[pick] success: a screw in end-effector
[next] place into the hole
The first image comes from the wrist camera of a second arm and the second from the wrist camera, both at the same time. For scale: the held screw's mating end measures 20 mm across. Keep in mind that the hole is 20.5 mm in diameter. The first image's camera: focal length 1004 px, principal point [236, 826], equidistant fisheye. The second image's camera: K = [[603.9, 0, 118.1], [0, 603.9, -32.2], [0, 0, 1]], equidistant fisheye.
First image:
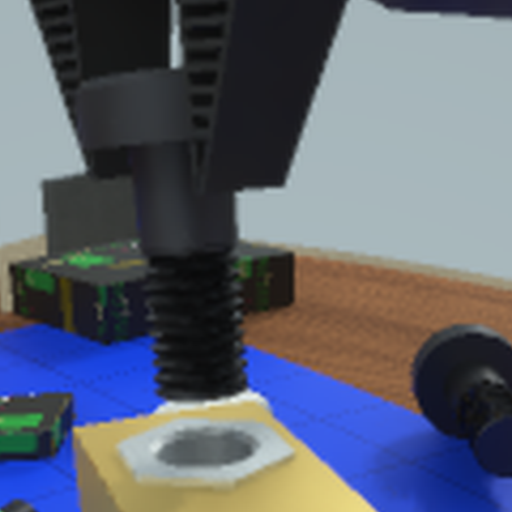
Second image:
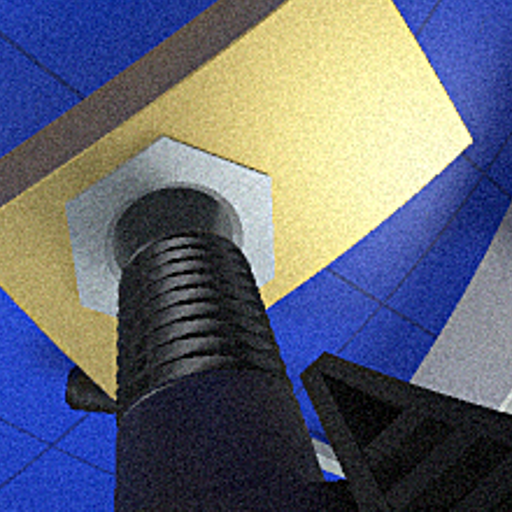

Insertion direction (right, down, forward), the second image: [-0.04, 0.00, 1.00]
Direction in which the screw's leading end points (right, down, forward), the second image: [0.01, -0.07, 1.00]
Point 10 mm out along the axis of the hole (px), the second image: [183, 274]
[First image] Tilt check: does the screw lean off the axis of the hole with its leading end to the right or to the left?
Right
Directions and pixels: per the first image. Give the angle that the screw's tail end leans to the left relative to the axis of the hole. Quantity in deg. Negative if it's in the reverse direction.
2
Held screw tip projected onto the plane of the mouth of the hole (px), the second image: [174, 245]
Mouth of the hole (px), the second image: [174, 245]
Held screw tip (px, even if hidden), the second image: [185, 282]
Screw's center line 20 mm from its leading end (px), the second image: [199, 370]
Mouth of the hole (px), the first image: [204, 446]
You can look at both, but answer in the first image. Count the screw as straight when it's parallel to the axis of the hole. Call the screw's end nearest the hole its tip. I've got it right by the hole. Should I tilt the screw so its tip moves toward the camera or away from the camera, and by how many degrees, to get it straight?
Tip away from the camera, 4°
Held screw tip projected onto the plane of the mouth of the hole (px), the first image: [204, 446]
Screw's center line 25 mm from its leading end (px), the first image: [191, 274]
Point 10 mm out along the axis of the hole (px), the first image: [202, 403]
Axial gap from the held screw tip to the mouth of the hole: 12.7 mm
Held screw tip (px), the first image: [202, 391]
